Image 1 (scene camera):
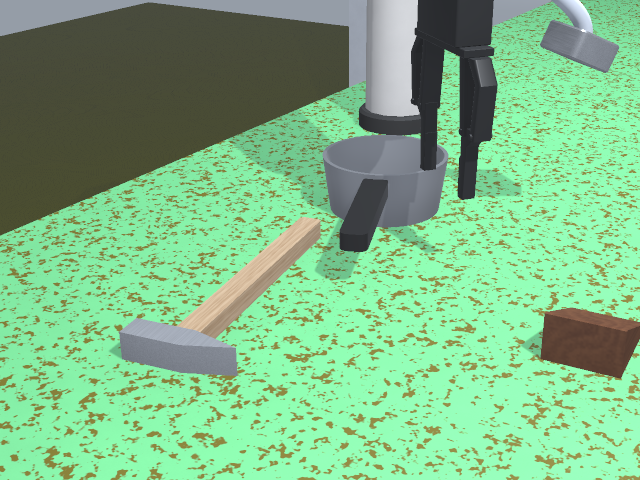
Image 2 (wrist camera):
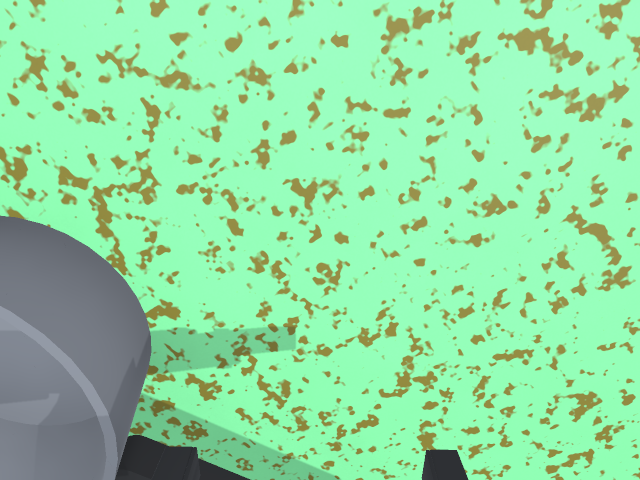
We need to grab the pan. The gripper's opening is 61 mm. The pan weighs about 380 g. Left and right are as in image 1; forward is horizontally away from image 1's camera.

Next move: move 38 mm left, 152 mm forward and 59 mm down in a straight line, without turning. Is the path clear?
No
